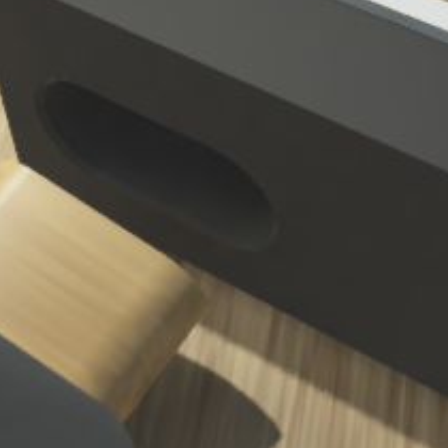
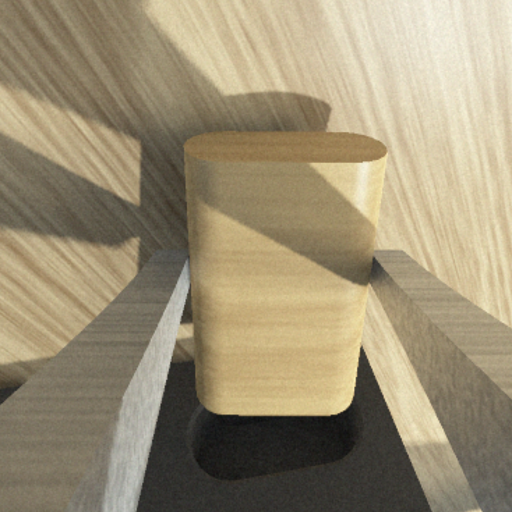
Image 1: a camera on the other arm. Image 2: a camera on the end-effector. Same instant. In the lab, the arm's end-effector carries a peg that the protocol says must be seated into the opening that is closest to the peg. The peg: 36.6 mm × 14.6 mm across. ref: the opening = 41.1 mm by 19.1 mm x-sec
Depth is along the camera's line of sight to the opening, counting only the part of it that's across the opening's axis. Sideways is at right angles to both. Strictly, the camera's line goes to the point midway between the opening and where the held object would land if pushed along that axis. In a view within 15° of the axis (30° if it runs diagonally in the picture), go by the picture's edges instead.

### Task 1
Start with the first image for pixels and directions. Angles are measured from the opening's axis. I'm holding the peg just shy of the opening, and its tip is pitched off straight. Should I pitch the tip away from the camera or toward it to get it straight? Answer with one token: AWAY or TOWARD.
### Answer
AWAY
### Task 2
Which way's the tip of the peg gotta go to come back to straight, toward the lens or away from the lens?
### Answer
Away
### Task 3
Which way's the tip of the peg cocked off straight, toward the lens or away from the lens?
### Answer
Toward
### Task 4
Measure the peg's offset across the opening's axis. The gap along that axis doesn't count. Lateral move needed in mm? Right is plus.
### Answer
-1 mm
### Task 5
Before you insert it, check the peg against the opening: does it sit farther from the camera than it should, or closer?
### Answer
Farther
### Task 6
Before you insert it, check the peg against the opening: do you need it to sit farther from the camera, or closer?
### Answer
Closer
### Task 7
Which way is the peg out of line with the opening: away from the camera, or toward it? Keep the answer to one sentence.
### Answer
It is out of line away from the camera.
